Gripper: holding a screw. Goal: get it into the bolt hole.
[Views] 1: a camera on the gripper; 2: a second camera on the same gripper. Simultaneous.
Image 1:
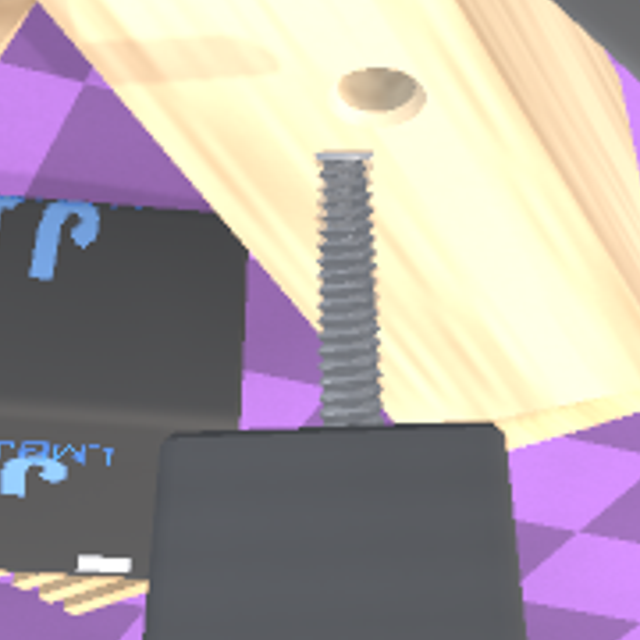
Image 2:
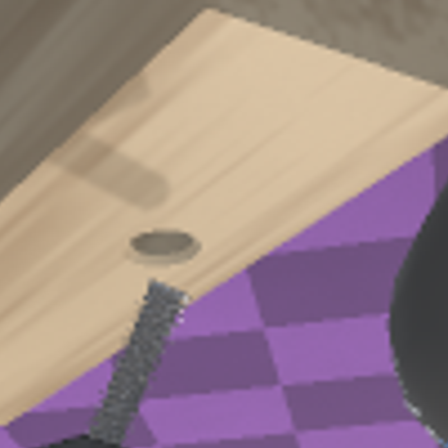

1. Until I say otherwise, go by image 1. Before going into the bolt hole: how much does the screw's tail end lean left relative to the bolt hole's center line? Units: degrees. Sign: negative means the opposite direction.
0
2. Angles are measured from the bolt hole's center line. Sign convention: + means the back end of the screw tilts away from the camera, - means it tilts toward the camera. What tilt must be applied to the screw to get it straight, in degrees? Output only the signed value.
-32
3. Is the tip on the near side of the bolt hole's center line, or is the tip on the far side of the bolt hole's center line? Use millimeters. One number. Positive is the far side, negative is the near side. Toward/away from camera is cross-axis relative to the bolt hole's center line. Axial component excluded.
-2.2
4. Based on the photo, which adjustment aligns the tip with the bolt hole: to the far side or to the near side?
Far side
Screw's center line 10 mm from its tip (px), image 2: (121, 401)
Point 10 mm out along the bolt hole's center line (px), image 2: (166, 359)
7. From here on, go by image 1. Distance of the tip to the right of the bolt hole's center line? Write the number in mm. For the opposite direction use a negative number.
-2.3
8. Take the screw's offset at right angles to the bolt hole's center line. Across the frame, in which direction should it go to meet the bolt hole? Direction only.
right
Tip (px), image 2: (170, 288)
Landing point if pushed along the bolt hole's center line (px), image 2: (167, 231)
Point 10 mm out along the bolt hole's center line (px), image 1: (382, 251)
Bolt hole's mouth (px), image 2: (161, 249)
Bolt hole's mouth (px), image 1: (376, 98)
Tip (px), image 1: (343, 151)
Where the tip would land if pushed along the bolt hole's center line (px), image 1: (342, 79)
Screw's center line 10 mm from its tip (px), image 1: (349, 340)
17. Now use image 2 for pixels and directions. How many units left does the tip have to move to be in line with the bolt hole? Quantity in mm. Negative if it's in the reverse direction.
0.6
